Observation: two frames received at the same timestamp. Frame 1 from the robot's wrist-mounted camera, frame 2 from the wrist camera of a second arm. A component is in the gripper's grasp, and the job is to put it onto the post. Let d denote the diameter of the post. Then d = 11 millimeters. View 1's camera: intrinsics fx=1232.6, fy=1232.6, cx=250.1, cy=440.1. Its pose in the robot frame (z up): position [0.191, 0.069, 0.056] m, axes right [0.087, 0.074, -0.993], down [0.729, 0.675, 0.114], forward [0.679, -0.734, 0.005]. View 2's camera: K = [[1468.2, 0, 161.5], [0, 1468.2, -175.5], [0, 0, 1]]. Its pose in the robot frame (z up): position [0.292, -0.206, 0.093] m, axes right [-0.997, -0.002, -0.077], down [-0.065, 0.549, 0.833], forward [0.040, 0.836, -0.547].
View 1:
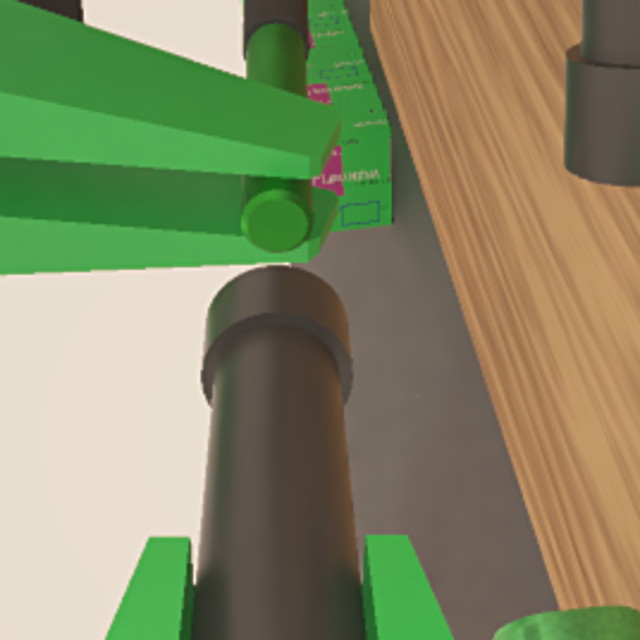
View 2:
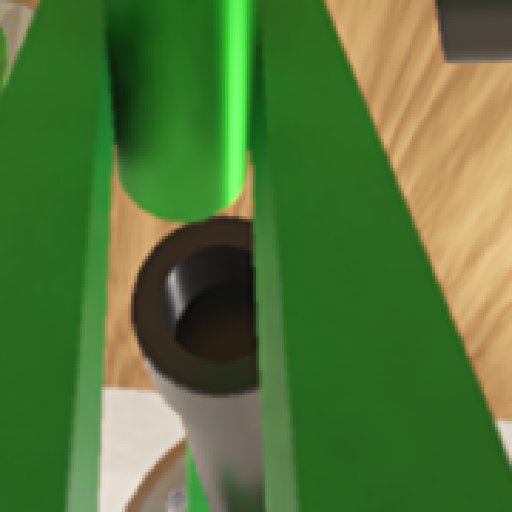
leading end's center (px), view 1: [276, 327]
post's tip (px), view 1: [277, 225]
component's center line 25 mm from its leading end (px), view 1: [277, 440]
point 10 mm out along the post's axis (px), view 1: [277, 262]
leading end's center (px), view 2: [221, 302]
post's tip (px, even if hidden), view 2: [182, 164]
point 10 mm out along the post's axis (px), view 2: [182, 214]
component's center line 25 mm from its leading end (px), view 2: [240, 381]
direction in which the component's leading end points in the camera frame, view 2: [-0.12, -0.62, -0.78]
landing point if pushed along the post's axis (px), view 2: [229, 167]
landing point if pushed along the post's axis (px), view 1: [275, 202]
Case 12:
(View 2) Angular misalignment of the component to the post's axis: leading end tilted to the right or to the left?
left
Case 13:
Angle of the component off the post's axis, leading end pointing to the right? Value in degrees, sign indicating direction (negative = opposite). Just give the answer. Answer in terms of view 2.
-6
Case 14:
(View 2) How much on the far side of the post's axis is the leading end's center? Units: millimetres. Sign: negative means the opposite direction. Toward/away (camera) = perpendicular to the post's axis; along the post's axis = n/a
-0.1
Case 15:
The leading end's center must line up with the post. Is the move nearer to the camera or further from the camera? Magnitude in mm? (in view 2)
further, 0.1 mm
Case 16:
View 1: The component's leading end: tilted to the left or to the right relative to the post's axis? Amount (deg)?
0 deg
